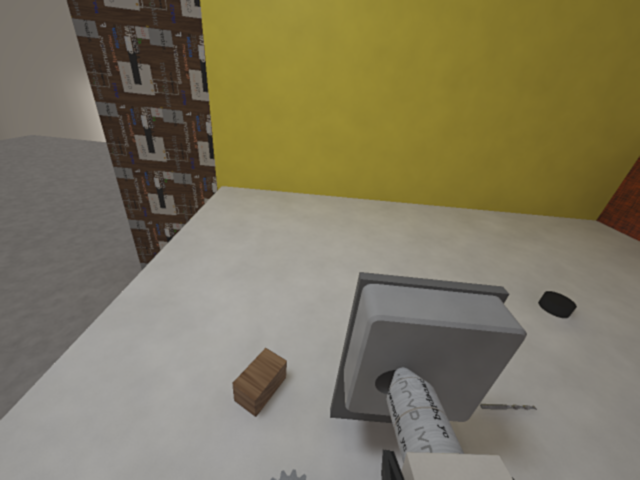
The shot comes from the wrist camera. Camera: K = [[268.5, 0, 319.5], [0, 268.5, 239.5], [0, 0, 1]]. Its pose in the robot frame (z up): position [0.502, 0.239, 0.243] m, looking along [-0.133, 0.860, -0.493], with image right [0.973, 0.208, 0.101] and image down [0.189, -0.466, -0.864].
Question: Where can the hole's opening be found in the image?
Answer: (396, 383)
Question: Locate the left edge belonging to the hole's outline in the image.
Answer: (375, 386)
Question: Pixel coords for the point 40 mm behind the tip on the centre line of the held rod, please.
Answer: (430, 451)
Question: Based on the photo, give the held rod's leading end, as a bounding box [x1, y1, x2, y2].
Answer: [394, 367, 409, 379]
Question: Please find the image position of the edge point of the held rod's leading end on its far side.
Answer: (403, 378)
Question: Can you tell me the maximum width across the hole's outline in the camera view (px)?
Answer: 43 px
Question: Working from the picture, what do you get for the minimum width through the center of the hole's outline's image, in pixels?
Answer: 25 px
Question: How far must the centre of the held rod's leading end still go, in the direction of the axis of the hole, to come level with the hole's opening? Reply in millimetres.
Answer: 2 mm
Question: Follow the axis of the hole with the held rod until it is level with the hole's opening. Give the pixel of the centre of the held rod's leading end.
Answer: (401, 370)
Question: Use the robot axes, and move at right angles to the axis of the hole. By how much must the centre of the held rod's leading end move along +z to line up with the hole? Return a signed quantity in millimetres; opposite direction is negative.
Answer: -12
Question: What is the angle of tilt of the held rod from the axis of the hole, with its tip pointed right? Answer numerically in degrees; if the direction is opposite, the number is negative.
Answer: -5
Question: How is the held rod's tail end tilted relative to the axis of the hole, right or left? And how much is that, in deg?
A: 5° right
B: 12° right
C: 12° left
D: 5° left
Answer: A
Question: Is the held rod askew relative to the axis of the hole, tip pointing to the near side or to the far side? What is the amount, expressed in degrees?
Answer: Far side, 7°
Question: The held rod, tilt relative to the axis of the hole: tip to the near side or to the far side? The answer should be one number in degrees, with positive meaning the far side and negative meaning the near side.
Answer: 7
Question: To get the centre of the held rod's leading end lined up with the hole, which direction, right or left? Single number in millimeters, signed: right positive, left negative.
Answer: -5
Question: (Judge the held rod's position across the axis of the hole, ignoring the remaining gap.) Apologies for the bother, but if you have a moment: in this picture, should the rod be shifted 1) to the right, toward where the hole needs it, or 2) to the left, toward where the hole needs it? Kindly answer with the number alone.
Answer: 2
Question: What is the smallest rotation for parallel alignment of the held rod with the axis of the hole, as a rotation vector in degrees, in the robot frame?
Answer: [9, 2, -2]
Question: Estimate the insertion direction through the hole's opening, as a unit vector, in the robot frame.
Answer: [-0.18, 0.98, 0.00]
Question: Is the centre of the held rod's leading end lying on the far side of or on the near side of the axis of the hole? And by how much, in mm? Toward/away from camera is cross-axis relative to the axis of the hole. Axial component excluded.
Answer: Near side, 11 mm
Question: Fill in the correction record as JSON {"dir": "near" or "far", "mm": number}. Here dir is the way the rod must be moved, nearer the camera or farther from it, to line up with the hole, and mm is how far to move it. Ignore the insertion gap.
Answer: {"dir": "far", "mm": 11}
